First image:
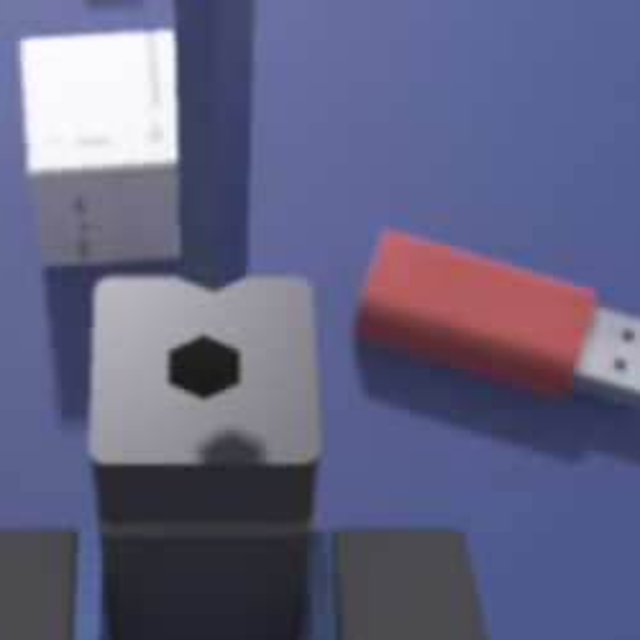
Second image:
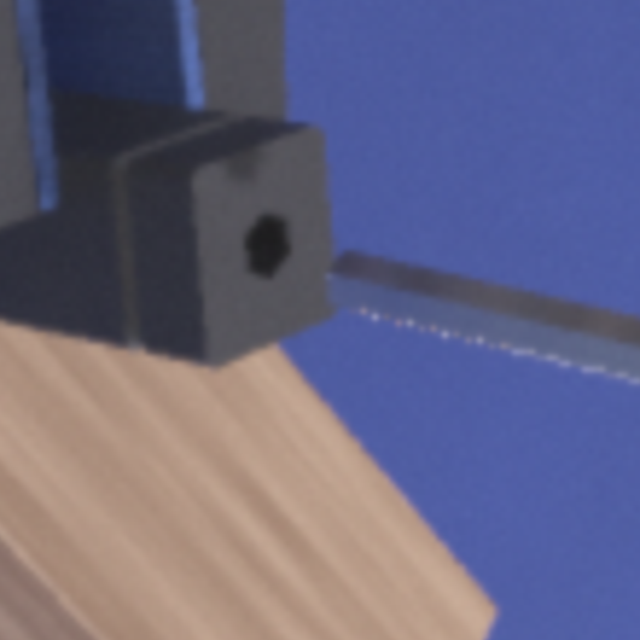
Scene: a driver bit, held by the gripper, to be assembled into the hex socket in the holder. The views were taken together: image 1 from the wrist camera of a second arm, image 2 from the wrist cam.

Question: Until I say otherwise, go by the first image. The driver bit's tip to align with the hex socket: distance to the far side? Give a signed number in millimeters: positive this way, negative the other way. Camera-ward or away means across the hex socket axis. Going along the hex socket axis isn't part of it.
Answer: -1.1
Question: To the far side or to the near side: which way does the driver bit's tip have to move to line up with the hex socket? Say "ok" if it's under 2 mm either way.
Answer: ok
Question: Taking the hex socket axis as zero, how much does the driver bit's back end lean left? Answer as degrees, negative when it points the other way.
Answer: 0.2
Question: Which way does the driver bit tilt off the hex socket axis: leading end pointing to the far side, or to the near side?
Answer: Near side
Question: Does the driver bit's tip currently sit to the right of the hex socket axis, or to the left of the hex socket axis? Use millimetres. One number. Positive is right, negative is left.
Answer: 0.4
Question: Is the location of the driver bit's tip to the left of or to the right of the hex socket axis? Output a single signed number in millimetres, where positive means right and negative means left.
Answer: 0.4
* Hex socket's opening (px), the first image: (204, 367)
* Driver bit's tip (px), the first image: (212, 267)
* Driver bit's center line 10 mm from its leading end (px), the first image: (212, 104)
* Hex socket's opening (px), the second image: (267, 245)
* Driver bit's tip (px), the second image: (343, 278)
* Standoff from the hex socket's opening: 6.4 mm
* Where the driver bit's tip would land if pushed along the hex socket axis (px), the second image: (264, 264)
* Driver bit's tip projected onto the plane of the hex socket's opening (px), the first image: (212, 350)
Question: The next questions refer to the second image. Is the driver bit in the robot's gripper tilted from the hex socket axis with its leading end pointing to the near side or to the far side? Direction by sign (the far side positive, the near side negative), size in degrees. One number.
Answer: -1.2
